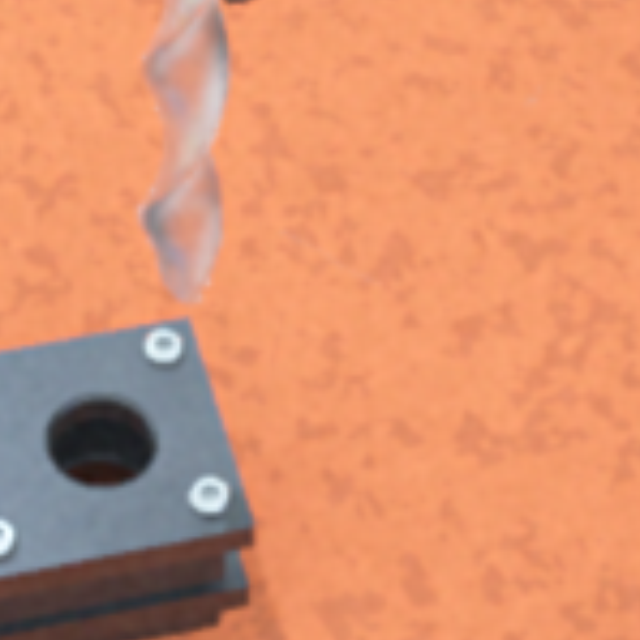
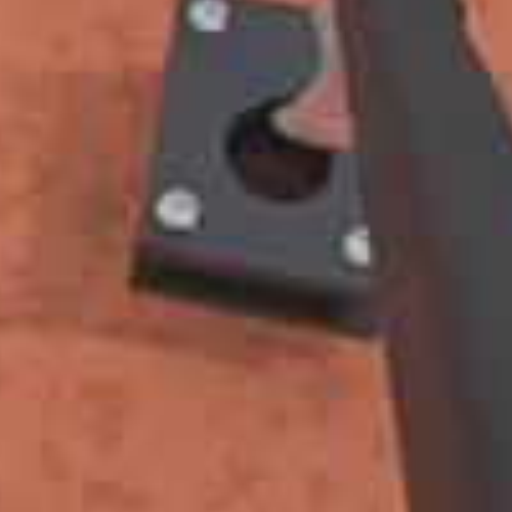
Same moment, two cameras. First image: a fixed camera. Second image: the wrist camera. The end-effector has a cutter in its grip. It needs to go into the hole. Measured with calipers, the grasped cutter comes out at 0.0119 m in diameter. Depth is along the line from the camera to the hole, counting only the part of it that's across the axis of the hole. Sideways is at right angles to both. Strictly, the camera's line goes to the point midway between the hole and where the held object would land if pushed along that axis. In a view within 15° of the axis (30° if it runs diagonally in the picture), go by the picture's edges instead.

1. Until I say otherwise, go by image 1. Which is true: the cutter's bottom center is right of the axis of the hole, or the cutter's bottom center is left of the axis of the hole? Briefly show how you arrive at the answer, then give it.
Bottom at (179, 272), hole at (101, 439)
Gap along the axis ≈ 34.8 mm
Pushed straight in, it lands at (170, 416)
Its miss has a component of 67.9 px right
Scale that way ≈ 6.77 px/mm
Offset = 67.9 / 6.77 = 10.0 mm
So: Right
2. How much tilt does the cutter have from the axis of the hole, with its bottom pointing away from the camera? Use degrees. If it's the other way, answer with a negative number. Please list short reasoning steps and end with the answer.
If it were straight, the cutter would be seen about 37° from end-on
It's seen about 39° from end-on
Its upper end leans 39 - 37 = 2° farther from the camera, so its bottom points closer to the camera
So: -2
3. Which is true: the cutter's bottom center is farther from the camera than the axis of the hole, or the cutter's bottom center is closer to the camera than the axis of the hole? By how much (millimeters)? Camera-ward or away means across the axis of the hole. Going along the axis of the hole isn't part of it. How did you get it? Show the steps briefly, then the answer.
Image 1: bottom at (179, 272), hole at (101, 439)
Image 2: bottom at (319, 125), hole at (281, 148)
Let g be the gap along the axis, d the offset away from image 1's camera, and s the offset to the right in image 1
s ≈ 10.0 mm
In image 1 it looks 23.2 mm out along the axis: 0.56 g + 0.83 d - 0.02 s = 23.2
In image 2 it looks 3.7 mm across the axis (right is positive): 0.99 d - 0.1 s = 3.7
Solving: g = 34.7 mm, d = 4.7 mm
So: Farther, 4.7 mm
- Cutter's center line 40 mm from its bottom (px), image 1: (185, 76)
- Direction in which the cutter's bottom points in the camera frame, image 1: [0.00, 0.77, 0.64]
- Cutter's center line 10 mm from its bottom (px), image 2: (334, 92)
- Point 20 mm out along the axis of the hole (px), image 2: (299, 92)
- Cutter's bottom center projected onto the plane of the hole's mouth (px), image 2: (284, 221)
